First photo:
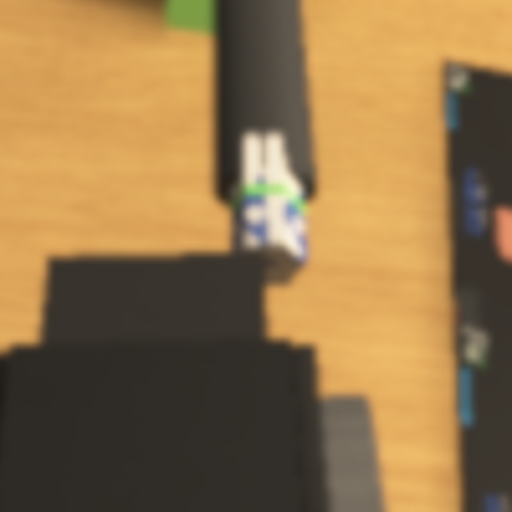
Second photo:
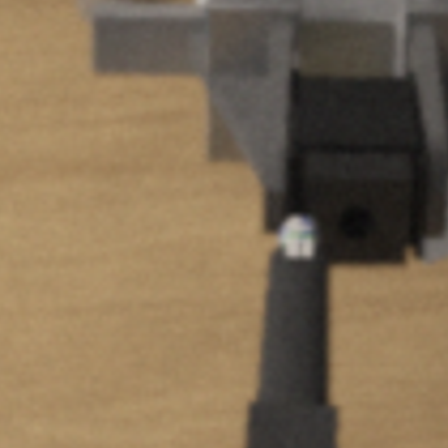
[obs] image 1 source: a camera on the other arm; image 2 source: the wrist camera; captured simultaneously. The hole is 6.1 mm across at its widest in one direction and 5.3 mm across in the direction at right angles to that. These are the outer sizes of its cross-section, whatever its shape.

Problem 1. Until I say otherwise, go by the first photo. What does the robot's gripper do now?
Turn the gripped piece 2° counterclockwise, as seen from its tail end. Shift the gripped piece 8.1 mm left and 0.7 mm away from the camera. Then slide it straight in.
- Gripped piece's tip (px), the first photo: [269, 265]
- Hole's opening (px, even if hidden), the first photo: [160, 320]
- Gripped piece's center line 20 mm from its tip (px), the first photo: [258, 46]
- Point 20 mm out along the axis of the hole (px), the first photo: [166, 86]
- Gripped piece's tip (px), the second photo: [300, 233]
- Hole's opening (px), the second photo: [356, 222]
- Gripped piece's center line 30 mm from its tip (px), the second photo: [293, 387]
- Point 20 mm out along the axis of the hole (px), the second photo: [361, 314]
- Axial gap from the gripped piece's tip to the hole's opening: 3.5 mm
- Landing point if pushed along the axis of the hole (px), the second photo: [300, 218]
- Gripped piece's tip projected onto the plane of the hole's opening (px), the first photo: [271, 312]

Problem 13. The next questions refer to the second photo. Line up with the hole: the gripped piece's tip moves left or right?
Right

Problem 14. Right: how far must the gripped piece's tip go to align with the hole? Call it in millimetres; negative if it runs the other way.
8.1
